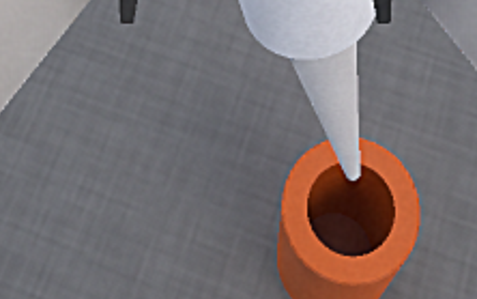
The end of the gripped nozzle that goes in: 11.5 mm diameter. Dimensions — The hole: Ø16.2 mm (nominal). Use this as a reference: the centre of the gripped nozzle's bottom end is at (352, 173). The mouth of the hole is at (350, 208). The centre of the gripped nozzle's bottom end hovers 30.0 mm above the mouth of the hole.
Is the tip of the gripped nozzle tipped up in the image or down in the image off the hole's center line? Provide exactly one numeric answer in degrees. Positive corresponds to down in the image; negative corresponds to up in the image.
+13
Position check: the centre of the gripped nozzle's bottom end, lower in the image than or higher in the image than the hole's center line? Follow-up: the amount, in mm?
0.4 mm lower
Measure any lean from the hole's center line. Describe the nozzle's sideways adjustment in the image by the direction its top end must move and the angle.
Right, 10°
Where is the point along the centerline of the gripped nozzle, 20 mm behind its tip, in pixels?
(337, 111)
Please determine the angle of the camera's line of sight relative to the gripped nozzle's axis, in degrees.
26
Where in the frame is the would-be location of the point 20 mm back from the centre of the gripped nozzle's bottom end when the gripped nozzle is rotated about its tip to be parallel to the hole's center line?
(363, 142)
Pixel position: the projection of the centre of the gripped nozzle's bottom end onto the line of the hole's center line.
(364, 170)
